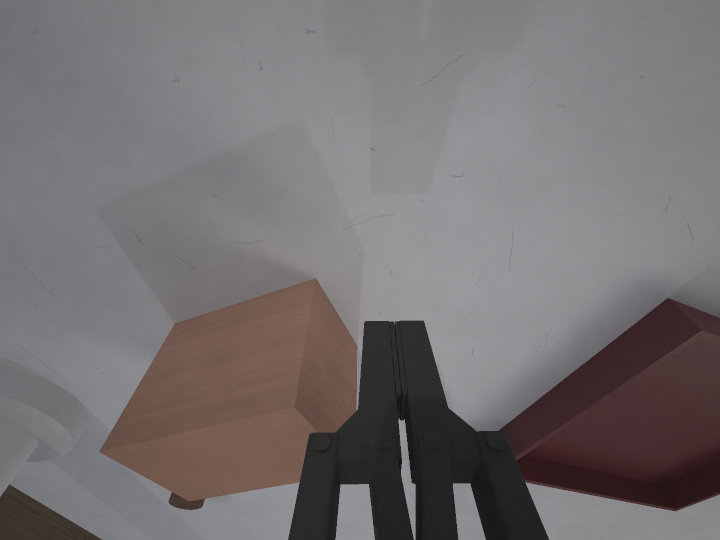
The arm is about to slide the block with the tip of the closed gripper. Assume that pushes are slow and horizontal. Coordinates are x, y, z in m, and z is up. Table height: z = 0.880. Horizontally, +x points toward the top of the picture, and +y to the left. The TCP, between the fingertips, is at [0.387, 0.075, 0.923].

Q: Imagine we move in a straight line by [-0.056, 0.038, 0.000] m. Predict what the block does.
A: It slides, and turns clockwise by about 25° (seen from above).

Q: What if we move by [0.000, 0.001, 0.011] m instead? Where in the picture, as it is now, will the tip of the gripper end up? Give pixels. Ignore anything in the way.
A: [394, 359]

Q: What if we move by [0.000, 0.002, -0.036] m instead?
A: [383, 274]
